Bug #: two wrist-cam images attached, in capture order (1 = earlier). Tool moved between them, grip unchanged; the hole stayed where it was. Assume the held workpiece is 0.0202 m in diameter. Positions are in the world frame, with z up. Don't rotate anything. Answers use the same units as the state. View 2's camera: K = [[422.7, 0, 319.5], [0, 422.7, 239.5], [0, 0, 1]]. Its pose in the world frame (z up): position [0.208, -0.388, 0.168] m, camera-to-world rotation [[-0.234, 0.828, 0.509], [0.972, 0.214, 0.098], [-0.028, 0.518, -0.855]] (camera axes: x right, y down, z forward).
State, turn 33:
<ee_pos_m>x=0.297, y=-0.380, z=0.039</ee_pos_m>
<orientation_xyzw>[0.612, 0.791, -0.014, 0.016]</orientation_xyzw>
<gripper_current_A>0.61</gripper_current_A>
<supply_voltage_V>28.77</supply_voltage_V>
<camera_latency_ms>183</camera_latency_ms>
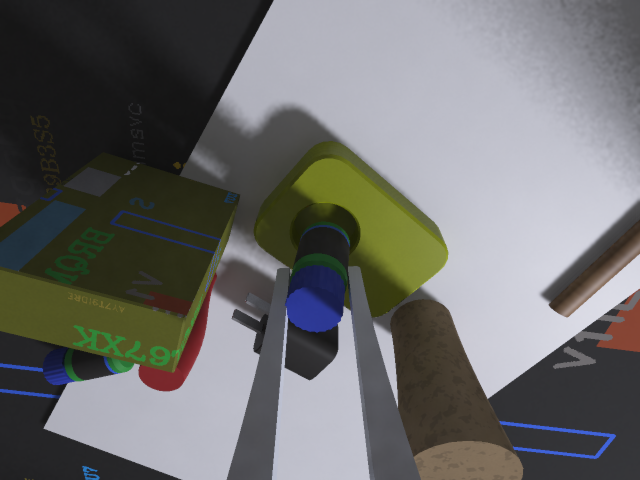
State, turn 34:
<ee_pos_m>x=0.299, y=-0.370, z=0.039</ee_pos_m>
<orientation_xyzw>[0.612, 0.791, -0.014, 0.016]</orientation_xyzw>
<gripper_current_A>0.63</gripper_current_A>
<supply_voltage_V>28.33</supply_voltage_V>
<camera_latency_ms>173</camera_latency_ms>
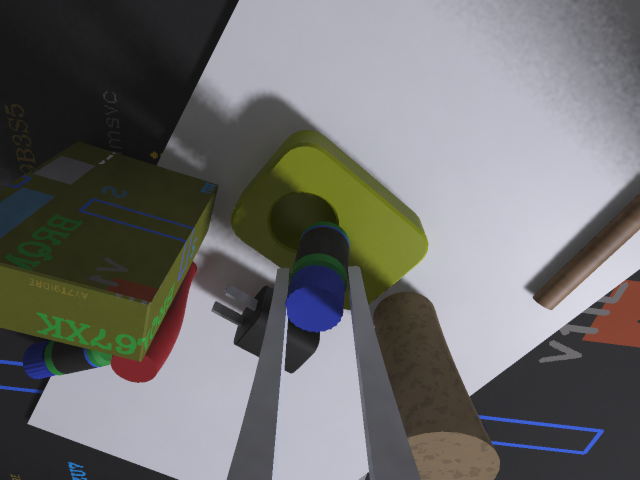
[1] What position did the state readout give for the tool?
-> x=0.299, y=-0.370, z=0.039
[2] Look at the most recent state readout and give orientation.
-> [0.612, 0.791, -0.014, 0.016]
